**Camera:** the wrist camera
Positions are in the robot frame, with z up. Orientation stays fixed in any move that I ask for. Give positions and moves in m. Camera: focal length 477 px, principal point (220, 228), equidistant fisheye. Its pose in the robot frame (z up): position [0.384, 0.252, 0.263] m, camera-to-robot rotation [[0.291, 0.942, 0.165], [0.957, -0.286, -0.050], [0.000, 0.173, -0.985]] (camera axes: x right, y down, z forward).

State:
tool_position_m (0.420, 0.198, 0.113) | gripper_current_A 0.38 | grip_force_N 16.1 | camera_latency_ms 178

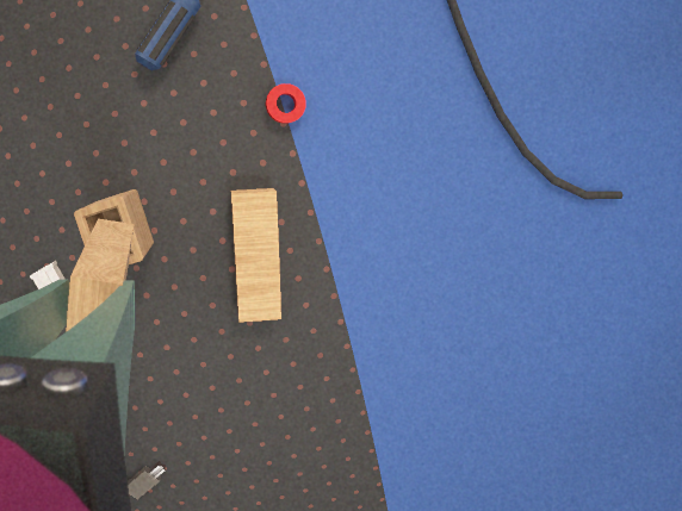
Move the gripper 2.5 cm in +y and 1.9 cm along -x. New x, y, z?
(0.401, 0.223, 0.113)
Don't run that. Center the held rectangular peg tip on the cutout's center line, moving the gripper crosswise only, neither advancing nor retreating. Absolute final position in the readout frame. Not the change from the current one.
(0.417, 0.194, 0.113)
